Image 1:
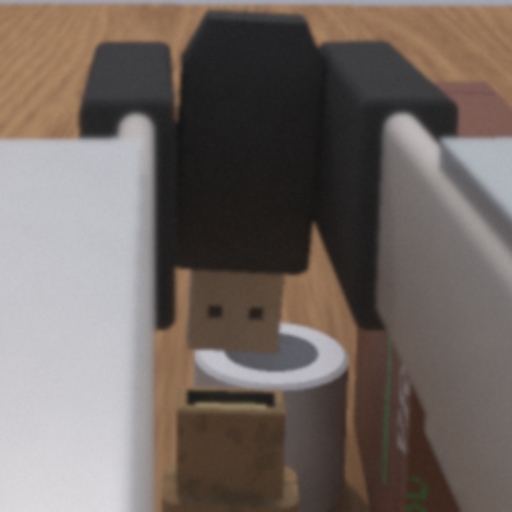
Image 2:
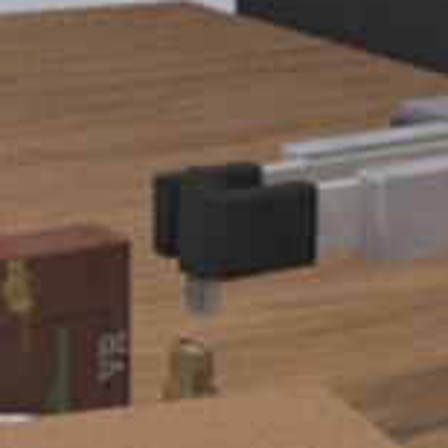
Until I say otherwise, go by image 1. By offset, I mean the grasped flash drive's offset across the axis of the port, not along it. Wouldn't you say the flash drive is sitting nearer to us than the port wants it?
Yes
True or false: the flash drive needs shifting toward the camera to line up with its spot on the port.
False
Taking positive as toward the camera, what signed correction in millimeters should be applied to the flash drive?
-4 mm
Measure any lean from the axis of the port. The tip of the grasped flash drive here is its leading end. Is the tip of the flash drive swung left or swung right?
It's swung left.
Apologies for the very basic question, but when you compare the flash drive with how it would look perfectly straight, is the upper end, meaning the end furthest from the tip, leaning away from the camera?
No
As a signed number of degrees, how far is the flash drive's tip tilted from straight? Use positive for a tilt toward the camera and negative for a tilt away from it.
-2°
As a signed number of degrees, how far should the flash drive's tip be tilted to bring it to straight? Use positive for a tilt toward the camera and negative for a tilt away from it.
+2°
